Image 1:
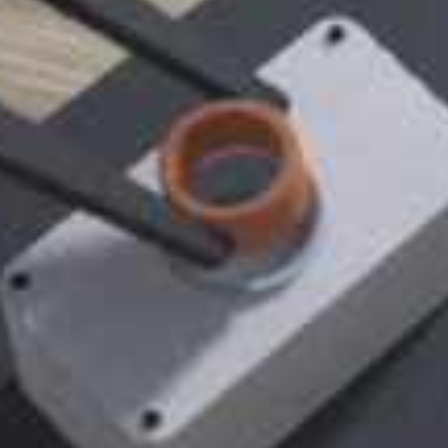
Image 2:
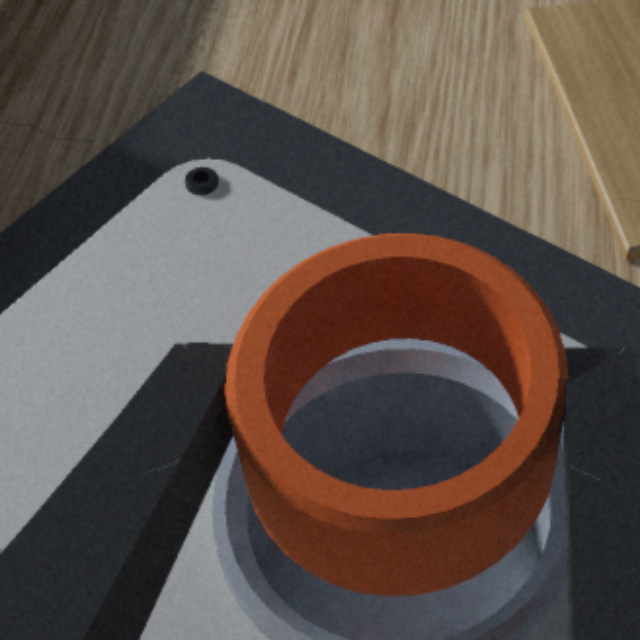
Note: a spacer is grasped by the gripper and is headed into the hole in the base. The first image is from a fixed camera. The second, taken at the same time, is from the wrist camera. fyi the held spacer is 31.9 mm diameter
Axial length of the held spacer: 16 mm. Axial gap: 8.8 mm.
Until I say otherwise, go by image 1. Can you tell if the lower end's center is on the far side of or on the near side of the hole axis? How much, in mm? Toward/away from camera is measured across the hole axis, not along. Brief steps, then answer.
Image 1: lower end at (238, 195), hole at (239, 213)
Image 2: lower end at (402, 442), hole at (400, 488)
Let g be the gap along the axis, d the offset away from image 1's camera, and s the offset to the right in image 1
s ≈ 0.1 mm
In image 1 it looks 4.0 mm out along the axis: 0.48 g + 0.88 d = 4.0
In image 2 it looks 4.5 mm out along the axis: 0.5 g - 0.27 d + 0.82 s = 4.5
Solving: g = 8.7 mm, d = -0.2 mm
=> 0.2 mm to the near side
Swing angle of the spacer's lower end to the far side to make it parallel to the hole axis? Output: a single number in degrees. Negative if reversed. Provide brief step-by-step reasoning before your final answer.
Lower end at (238, 195)
10 mm back along its center line: (232, 171)
If it were straight, that would be at (235, 172)
The difference has a component of 1.8 px to the far side
At about 3.97 px/mm, that's 1.8 / 3.97 = 0.5 mm
Its rear end leans asin(0.5 / 10) = 3° that way, so its lower end points to the near side
=> 3
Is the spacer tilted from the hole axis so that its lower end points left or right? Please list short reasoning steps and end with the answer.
Lower end at (238, 195)
10 mm back along its center line: (232, 171)
If it were straight, that would be at (235, 172)
The difference has a component of 3.8 px left
At about 4.55 px/mm, that's 3.8 / 4.55 = 0.8 mm
Its rear end leans asin(0.8 / 10) = 5° that way, so its lower end points right
=> right
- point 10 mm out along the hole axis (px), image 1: (237, 191)
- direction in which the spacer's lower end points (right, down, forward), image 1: [0.07, 0.64, 0.77]
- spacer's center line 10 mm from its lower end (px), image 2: (399, 395)
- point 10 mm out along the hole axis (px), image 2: (400, 437)
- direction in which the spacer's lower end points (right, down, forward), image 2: [-0.05, 0.63, 0.77]
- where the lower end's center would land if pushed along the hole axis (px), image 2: (402, 487)
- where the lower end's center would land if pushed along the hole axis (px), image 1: (239, 214)
